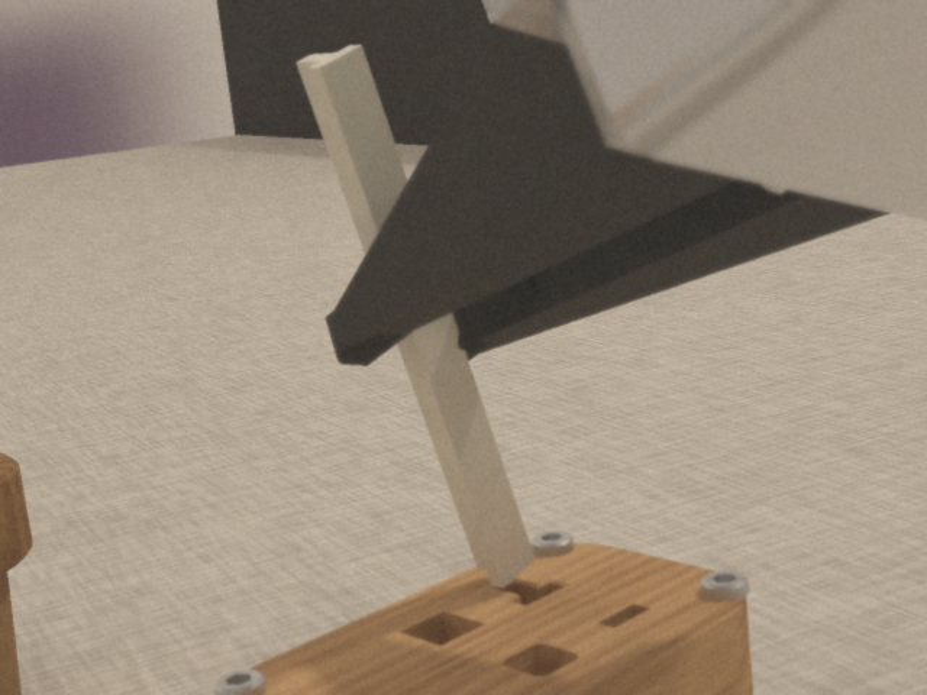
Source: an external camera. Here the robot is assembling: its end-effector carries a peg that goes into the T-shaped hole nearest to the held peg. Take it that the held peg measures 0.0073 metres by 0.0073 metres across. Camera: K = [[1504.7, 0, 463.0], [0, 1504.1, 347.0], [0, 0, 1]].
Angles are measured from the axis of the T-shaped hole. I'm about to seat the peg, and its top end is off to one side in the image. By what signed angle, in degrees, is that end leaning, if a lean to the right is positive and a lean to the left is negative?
-11°
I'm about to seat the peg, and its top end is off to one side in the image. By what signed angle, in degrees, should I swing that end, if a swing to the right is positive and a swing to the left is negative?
11°
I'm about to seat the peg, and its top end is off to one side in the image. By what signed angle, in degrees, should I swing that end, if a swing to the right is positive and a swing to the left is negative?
11°
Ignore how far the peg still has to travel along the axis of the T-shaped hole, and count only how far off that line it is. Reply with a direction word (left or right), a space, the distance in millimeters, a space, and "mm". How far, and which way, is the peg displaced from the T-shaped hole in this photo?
left 3.1 mm
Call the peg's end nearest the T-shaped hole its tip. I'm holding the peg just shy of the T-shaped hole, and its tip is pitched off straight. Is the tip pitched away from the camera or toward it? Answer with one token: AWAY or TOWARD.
AWAY
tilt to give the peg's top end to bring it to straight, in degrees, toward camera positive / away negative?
-12°
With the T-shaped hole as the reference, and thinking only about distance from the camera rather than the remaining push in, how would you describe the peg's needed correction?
Closer to the camera
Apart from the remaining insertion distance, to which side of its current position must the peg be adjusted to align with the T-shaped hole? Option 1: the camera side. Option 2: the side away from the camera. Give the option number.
1
